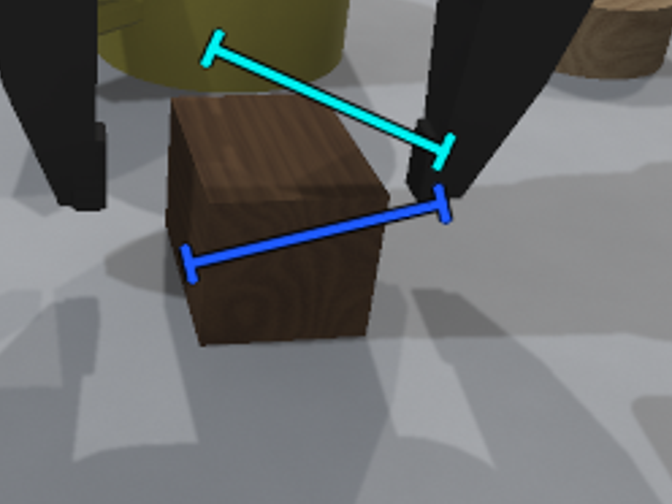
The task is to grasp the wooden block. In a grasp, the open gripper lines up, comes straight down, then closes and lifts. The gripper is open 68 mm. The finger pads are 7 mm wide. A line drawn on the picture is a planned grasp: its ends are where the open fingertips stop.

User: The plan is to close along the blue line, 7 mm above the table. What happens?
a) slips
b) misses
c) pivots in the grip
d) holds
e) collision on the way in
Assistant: e
